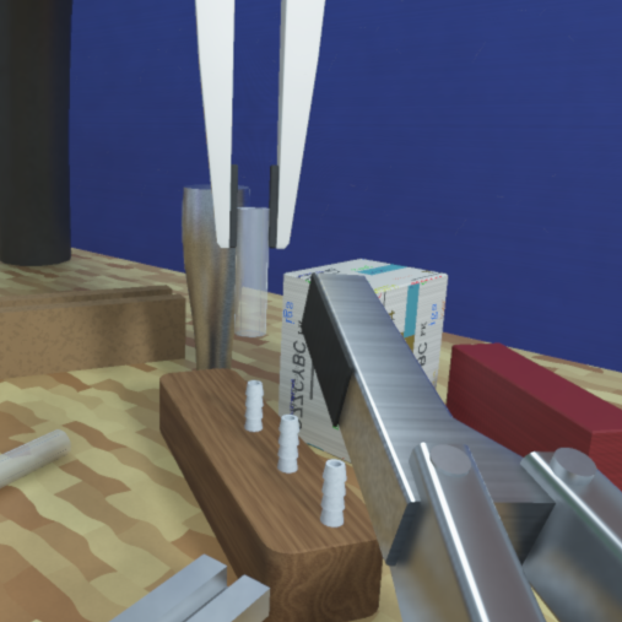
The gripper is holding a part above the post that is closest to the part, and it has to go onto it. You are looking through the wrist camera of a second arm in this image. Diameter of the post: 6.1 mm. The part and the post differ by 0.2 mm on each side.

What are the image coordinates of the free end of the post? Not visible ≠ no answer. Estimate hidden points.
(254, 383)
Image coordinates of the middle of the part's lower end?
(249, 333)
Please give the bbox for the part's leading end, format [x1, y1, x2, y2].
[234, 330, 265, 337]
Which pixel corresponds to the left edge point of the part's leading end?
(234, 333)
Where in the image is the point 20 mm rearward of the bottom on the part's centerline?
(251, 273)
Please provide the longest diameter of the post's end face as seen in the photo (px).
14
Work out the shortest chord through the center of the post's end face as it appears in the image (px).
5
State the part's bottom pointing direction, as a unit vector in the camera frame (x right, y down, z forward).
[-0.01, 0.98, 0.19]
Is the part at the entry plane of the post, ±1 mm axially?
no
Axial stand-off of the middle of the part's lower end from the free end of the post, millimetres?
17.6 mm
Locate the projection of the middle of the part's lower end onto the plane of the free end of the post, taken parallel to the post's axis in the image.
(248, 383)
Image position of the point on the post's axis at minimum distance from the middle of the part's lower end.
(256, 333)
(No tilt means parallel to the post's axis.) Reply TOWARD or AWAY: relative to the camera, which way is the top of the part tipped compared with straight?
AWAY
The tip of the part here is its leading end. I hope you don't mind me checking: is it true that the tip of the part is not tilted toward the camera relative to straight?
No
